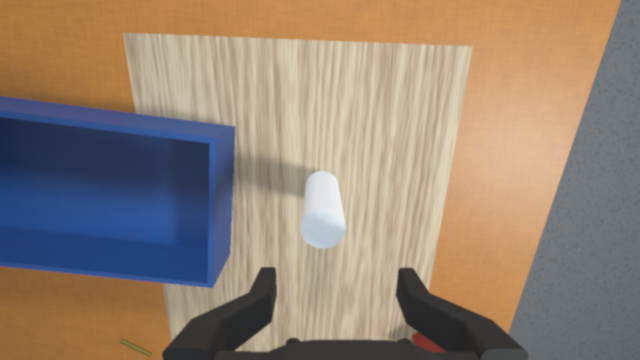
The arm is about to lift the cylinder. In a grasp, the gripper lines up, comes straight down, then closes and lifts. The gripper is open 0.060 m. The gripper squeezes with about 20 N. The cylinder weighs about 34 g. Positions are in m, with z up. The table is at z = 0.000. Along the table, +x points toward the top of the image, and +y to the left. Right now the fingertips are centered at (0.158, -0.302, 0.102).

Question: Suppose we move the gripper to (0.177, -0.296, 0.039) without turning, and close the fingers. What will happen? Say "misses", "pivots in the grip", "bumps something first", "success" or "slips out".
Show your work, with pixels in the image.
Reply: Open fingertips: (278, 199) and (367, 200)
Their height above the table: 0.039 m
Way in: clear.
The fingers overlap it by 0.033 m from their tips.
Width at the pads: 0.025 m
Once gripped, the pads press on it head-on.
Weight: about 34 g
Center of mass: (322, 204), 0.006 m horizontally from the middle of where it's gripped
The pads can hold that.
Answer: success

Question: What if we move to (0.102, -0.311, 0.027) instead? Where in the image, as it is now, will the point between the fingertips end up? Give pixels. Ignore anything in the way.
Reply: (340, 281)
